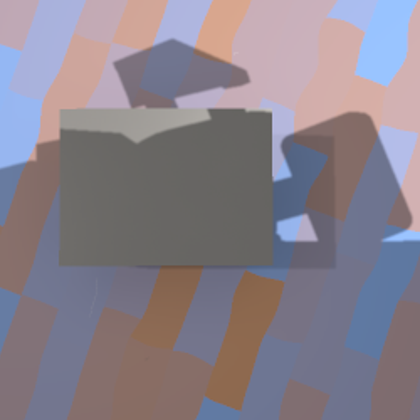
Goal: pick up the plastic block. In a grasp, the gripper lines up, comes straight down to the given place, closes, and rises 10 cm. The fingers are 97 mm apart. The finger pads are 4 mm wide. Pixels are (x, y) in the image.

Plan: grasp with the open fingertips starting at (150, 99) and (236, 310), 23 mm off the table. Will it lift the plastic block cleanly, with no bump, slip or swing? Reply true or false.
true
